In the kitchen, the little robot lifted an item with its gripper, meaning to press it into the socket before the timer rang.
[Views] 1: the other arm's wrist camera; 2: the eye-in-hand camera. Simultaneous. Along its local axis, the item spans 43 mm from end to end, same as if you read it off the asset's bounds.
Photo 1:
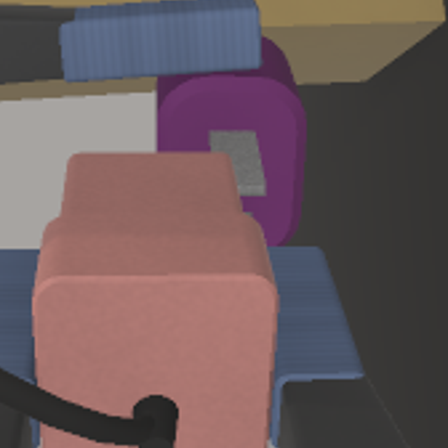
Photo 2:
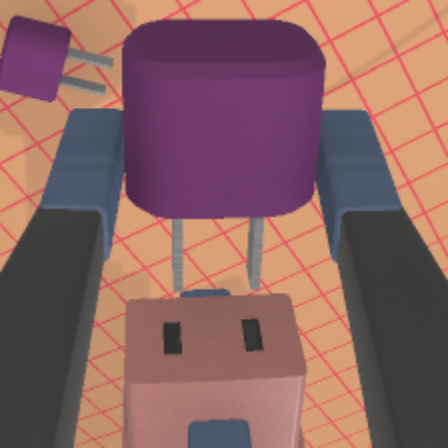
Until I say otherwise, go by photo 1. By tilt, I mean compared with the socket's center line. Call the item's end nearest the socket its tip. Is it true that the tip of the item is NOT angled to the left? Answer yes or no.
no

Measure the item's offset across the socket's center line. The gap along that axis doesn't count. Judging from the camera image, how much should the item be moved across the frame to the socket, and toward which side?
11.3 mm toward the left
